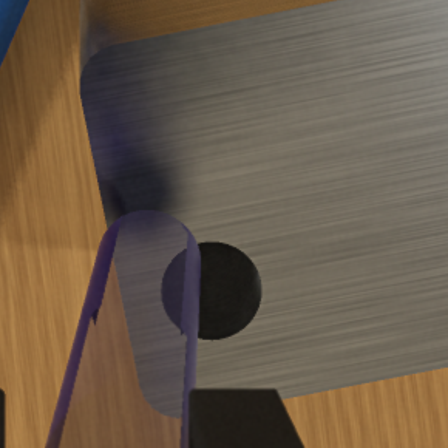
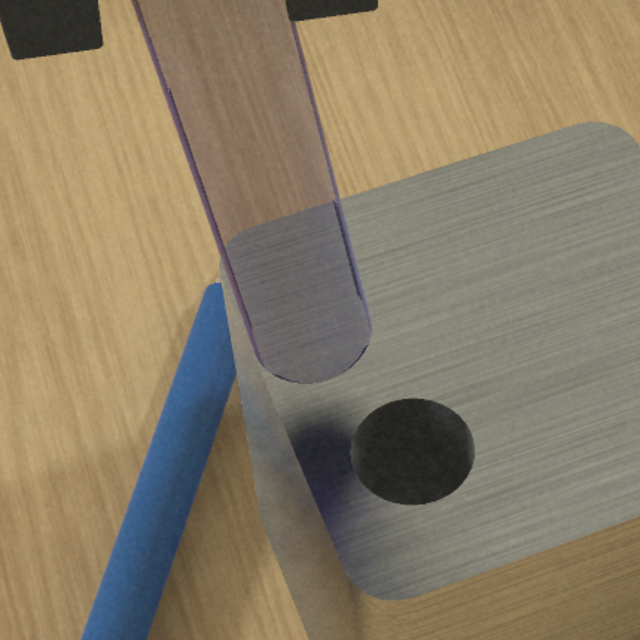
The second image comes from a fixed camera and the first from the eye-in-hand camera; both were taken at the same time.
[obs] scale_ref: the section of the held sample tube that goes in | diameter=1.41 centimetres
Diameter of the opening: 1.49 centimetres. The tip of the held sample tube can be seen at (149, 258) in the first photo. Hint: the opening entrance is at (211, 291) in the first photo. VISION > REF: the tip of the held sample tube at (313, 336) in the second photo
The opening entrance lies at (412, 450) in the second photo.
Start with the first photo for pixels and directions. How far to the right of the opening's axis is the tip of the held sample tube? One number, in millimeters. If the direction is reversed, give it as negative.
-7.7
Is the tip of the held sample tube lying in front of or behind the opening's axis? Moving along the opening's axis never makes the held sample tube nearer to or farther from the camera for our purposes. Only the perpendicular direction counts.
in front
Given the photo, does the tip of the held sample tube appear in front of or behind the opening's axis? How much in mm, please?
in front, 11.5 mm
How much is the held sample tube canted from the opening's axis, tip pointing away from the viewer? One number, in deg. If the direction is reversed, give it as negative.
+2
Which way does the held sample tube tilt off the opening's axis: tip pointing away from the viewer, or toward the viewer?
away
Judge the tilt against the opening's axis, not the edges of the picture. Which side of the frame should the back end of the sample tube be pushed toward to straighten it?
Right
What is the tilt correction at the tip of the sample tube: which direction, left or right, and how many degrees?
Left, 6°
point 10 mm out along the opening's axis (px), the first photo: (218, 319)
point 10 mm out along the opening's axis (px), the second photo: (411, 406)
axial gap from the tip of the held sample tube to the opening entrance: 12.8 mm
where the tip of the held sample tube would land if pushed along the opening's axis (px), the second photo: (319, 395)
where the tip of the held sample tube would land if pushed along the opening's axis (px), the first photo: (144, 225)
